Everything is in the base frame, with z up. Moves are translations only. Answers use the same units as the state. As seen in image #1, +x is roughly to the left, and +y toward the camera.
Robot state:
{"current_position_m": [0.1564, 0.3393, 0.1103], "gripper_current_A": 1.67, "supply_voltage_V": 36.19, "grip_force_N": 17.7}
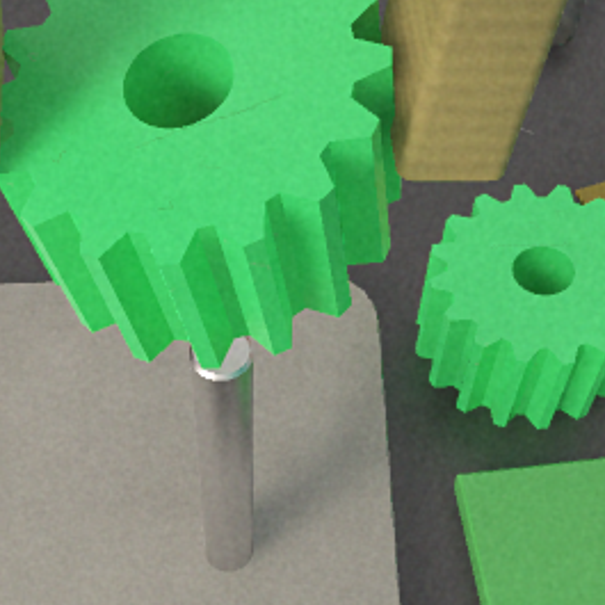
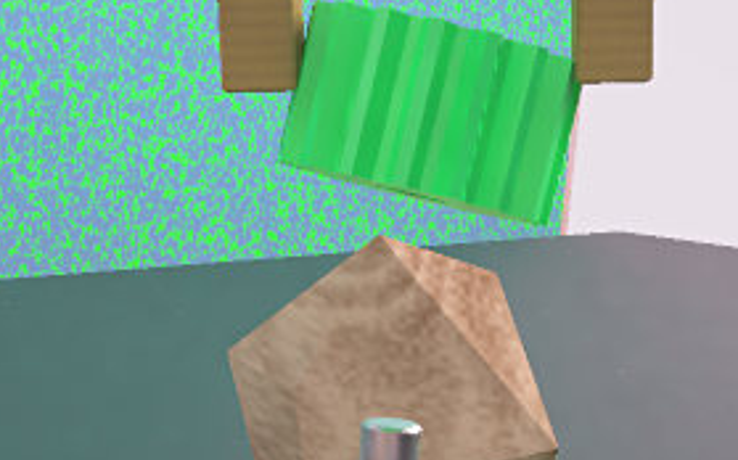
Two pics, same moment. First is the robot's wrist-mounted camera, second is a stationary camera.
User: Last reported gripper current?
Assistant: 1.67 A
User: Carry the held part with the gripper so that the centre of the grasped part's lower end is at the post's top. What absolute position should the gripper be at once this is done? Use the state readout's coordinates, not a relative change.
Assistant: [0.1565, 0.3371, 0.0802]
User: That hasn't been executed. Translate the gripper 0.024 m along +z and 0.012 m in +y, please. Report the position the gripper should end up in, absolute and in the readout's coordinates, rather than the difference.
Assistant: [0.1564, 0.3513, 0.1343]
